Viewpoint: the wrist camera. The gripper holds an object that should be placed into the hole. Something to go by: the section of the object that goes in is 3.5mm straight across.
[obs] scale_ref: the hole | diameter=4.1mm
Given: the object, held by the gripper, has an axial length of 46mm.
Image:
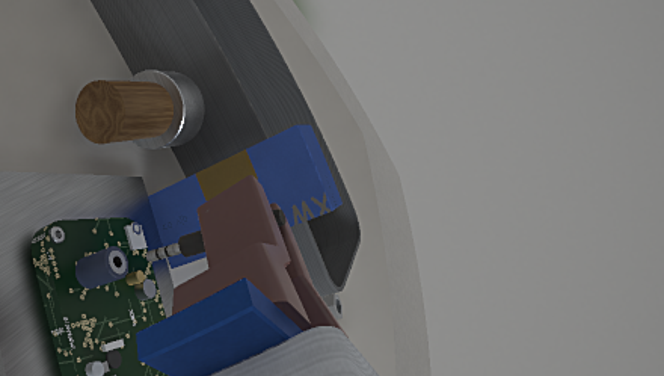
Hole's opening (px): (117, 262)
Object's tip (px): (148, 257)
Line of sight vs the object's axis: 54°
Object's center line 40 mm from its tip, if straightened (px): (257, 215)
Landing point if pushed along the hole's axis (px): (121, 266)
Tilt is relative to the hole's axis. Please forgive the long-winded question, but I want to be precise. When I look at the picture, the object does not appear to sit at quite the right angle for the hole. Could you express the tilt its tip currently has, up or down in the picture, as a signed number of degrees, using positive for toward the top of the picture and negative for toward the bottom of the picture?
+3°
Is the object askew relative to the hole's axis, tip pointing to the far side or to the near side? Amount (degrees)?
Near side, 2°
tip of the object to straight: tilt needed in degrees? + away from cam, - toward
+2°
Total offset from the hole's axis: 2.3 mm
